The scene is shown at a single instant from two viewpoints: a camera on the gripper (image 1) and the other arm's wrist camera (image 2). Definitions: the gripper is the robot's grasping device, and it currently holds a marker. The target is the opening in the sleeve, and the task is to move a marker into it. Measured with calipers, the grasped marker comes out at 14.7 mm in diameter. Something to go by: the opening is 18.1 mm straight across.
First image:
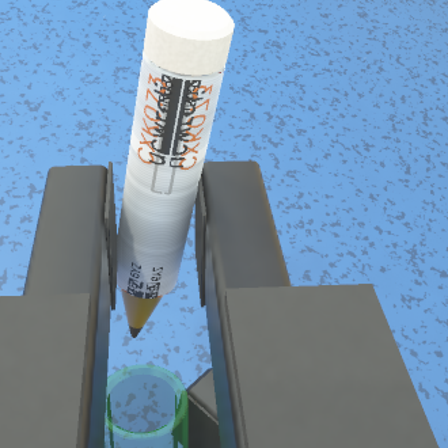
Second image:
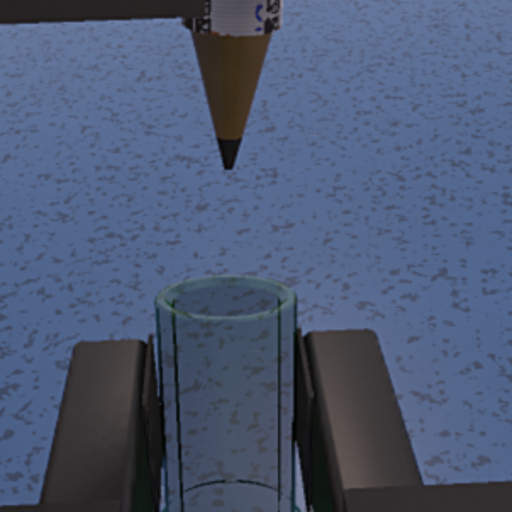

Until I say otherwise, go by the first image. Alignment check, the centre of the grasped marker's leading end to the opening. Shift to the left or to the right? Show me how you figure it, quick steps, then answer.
Leading end at (133, 335), opening at (141, 399)
Gap along the axis ≈ 20.4 mm
Pushed straight in, it lands at (137, 391)
Its miss has a component of 4.4 px to the left
Scale that way ≈ 3.91 px/mm
Offset = 4.4 / 3.91 = 1.1 mm
Answer: right
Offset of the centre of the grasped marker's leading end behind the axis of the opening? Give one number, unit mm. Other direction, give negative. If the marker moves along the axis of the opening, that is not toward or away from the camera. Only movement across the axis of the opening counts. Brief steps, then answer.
The first image: leading end at (133, 335), opening at (141, 399)
The second image: leading end at (228, 168), opening at (226, 295)
Let g be the gap along the axis, d the offset away from the first image's camera, and s the offset to the right in the first image
s ≈ -1.1 mm
In the first image it looks 14.7 mm out along the axis: 0.63 g + 0.78 d = 14.7
In the second image it looks 20.1 mm out along the axis: 0.95 g + 0.24 d - 0.21 s = 20.1
Solving: g = 20.3 mm, d = 2.5 mm
Answer: 2.5
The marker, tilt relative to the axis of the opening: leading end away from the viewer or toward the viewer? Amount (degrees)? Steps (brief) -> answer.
Leading end at (133, 335)
50 mm back along its center line: (162, 177)
If it were straight, that would be at (124, 161)
The difference has a component of 15.2 px toward the viewer
At about 2.69 px/mm, that's 15.2 / 2.69 = 5.7 mm
Its rear end leans asin(5.7 / 50) = 7° that way, so its leading end points away from the viewer
Answer: away, 7°
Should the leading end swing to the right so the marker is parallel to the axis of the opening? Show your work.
Leading end at (133, 335)
50 mm back along its center line: (162, 177)
If it were straight, that would be at (124, 161)
The difference has a component of 36.9 px to the right
At about 4.95 px/mm, that's 36.9 / 4.95 = 7.5 mm
Its rear end leans asin(7.5 / 50) = 9° that way, so its leading end points to the left
Answer: yes
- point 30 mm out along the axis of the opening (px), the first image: (137, 313)
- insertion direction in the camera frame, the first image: [0.01, 0.85, 0.53]
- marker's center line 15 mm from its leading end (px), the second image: (230, 73)
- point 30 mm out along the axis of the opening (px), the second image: (222, 108)
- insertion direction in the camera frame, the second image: [0.01, 0.93, 0.37]
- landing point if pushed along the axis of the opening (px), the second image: (230, 290)
